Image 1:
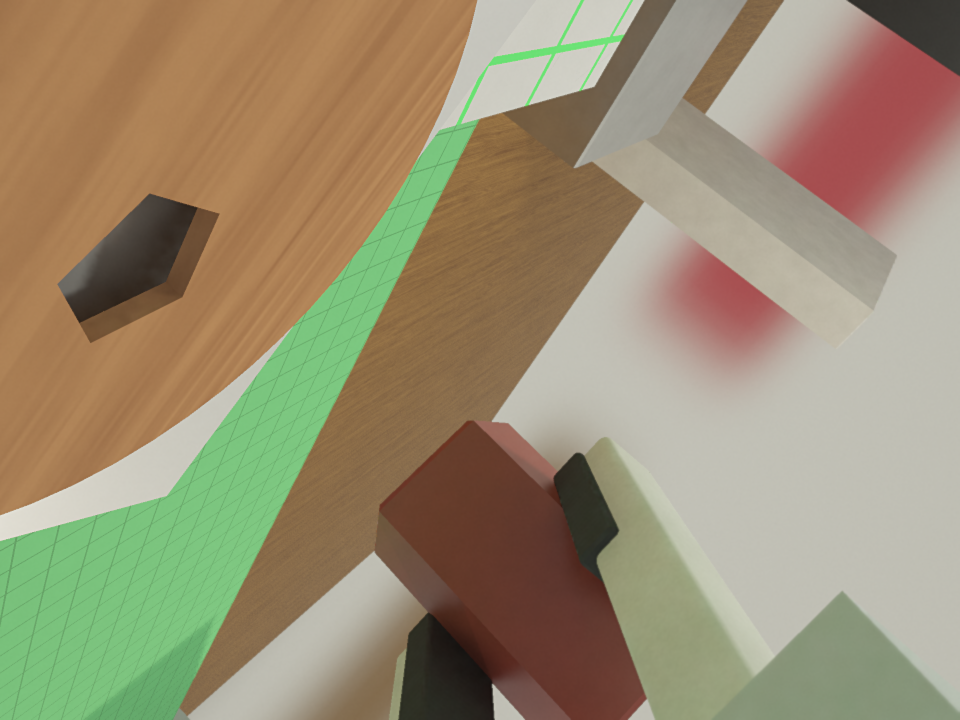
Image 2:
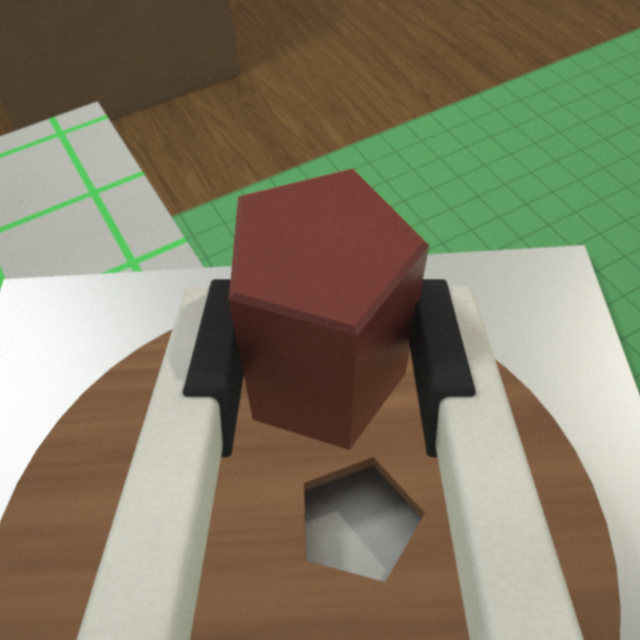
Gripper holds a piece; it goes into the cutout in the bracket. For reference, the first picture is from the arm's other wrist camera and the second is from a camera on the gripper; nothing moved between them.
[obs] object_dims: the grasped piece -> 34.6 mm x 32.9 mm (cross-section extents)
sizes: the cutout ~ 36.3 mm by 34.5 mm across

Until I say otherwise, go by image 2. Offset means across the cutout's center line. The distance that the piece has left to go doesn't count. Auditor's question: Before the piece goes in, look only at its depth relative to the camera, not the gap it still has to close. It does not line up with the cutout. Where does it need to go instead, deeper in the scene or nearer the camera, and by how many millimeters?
Nearer the camera, 4 mm

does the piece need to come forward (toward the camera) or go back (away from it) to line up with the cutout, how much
forward, 4 mm

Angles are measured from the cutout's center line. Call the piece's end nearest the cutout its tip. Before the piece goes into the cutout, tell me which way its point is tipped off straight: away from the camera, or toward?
Away

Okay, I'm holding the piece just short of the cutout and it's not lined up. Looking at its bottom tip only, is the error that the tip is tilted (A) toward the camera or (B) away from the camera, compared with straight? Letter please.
B

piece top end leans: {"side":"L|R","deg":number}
{"side":"R","deg":2}

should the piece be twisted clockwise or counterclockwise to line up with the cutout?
counterclockwise

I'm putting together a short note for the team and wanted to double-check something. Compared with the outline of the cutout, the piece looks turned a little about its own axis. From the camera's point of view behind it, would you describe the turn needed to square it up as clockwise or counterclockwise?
Counterclockwise

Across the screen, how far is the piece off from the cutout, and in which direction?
7 mm to the left

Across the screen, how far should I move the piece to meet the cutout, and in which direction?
7 mm to the right

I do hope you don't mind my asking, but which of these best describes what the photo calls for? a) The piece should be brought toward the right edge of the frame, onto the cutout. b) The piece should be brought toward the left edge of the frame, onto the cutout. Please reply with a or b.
a
